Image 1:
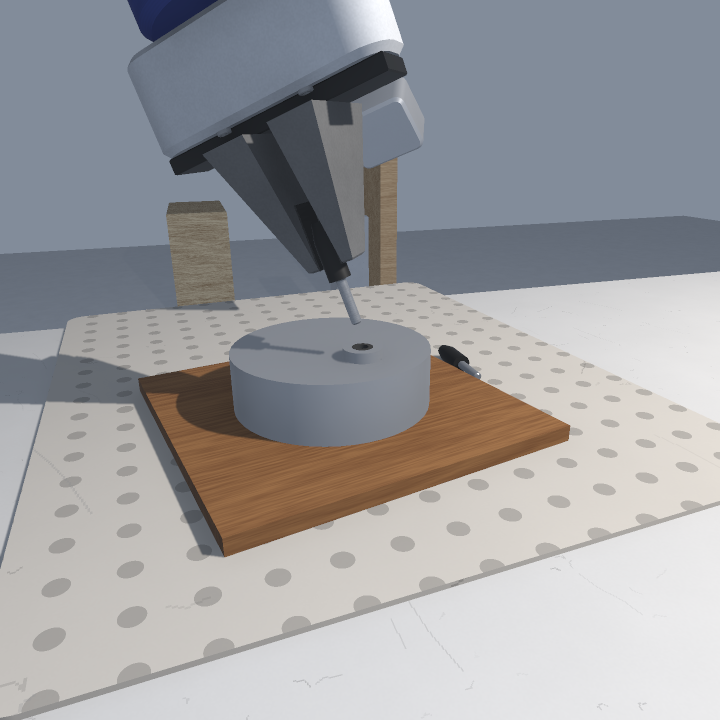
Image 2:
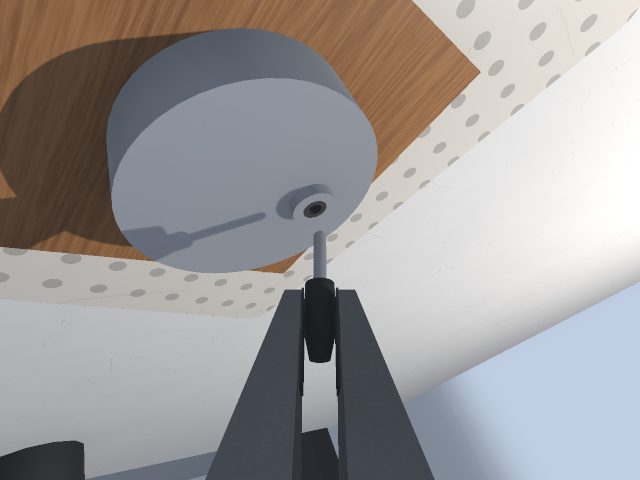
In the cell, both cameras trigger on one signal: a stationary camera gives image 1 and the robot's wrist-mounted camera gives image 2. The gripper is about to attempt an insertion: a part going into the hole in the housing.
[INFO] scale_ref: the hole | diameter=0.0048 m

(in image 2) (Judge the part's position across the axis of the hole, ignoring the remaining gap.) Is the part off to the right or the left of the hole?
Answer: It's off to the left.
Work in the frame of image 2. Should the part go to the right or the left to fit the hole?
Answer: It should go to the right.
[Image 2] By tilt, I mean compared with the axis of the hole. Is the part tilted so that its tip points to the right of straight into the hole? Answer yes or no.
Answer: yes
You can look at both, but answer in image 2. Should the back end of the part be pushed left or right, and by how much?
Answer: Right, 20°
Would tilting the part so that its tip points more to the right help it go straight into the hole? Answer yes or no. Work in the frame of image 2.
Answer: no
